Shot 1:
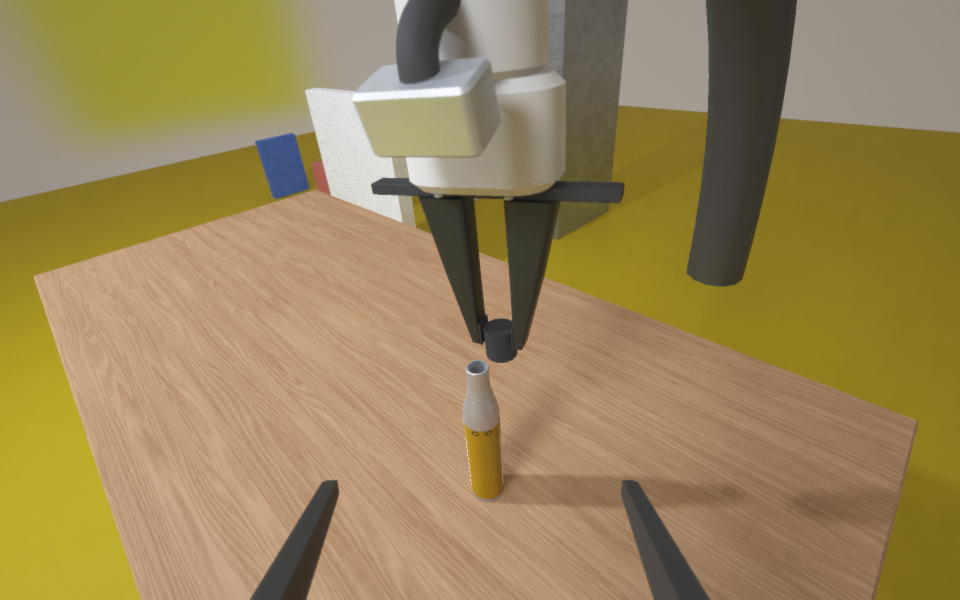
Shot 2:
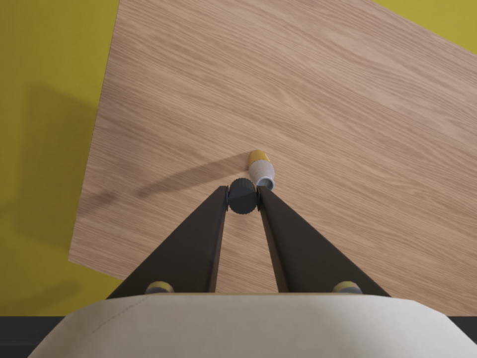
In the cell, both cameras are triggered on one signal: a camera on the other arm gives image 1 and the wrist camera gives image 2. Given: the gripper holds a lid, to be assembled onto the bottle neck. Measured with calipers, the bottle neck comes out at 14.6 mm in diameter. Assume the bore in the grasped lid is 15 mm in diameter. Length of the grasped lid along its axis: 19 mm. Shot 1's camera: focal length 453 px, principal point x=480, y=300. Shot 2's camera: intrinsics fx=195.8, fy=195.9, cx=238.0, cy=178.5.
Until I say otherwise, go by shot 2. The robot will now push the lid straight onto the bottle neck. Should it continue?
Not yet. Move the lid 17.5 mm to the right and 4.5 mm away from the viewer. Then slide it straight on.
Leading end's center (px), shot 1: x=501, y=353
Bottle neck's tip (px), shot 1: x=477, y=367
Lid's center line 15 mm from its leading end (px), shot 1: x=500, y=332
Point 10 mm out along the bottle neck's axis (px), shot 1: x=476, y=354
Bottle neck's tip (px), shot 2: x=265, y=185
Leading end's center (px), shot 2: x=242, y=190
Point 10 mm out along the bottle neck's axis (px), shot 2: x=266, y=189
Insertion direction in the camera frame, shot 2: [0.04, -0.28, 0.96]
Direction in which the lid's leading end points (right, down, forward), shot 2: [0.00, -0.30, 0.95]
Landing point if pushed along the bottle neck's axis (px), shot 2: x=242, y=183
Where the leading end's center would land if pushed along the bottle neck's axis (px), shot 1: x=502, y=374

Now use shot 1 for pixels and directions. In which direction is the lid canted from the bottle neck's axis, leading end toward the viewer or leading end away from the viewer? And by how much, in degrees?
Toward, 2°

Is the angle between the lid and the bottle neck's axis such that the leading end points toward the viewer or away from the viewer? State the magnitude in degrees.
Toward, 2°
